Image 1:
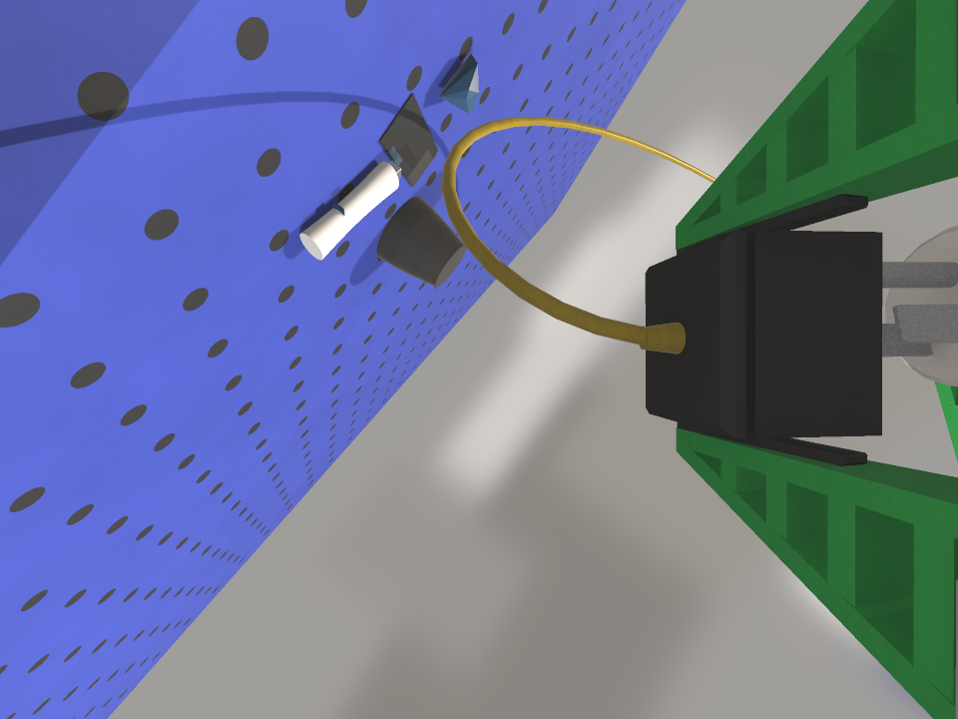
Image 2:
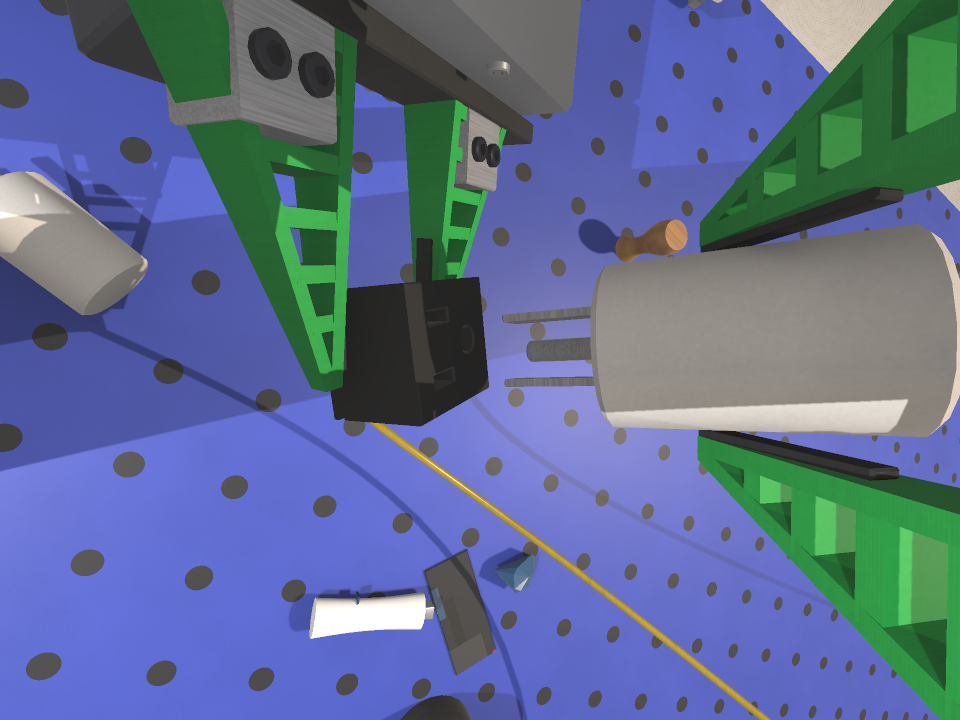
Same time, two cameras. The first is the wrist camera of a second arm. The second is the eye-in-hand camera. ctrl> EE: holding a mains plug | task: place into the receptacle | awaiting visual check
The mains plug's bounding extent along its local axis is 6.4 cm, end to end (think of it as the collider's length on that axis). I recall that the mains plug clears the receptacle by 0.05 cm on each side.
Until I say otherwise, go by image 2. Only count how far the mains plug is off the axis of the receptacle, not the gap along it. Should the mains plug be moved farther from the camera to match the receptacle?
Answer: No
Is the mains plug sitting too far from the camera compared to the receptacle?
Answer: Yes
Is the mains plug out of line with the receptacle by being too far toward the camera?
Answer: No
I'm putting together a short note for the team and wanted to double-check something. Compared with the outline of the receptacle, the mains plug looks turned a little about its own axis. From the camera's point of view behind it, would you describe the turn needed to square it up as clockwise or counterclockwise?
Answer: Counterclockwise
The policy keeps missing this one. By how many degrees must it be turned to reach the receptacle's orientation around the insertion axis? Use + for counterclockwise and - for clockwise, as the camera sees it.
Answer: 11°
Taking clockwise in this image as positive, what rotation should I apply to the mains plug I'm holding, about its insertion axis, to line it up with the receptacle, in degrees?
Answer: -11°
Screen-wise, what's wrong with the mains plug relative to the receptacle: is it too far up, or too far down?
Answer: It's too far down on the screen.
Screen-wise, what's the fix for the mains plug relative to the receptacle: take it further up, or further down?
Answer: Take it further up on the screen.
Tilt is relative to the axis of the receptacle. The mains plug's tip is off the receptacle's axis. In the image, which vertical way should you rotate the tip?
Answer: Up
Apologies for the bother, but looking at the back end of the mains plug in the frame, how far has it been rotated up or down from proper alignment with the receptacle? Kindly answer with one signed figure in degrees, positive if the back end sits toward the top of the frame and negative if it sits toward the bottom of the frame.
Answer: +2°
